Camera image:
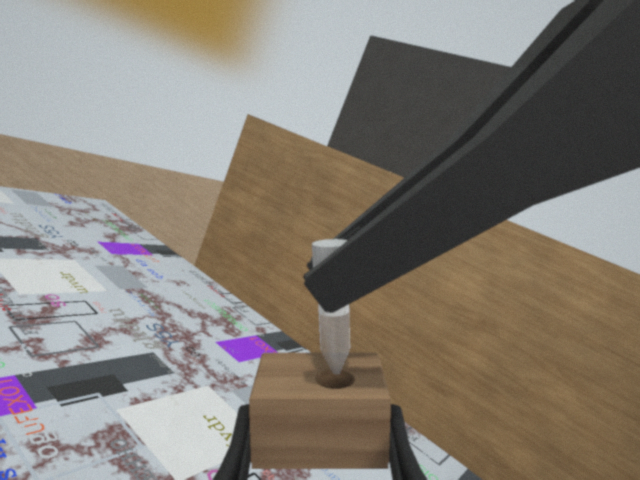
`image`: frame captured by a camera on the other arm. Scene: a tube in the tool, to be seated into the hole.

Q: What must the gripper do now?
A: Swing the tube's tail end 2 deg to the right, pivoting on its tip. Then slide it straight in.
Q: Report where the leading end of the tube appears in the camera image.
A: (336, 372)
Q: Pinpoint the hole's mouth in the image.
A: (335, 378)
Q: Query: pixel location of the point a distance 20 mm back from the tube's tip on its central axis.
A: (334, 313)
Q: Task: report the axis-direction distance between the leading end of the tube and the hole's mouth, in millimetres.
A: 2.5 mm
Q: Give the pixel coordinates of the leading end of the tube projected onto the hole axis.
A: (335, 371)
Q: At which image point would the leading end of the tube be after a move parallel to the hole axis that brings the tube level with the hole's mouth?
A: (336, 379)
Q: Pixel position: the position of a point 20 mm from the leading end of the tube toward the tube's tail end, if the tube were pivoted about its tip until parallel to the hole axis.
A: (336, 313)
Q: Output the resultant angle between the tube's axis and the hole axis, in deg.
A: 3 deg
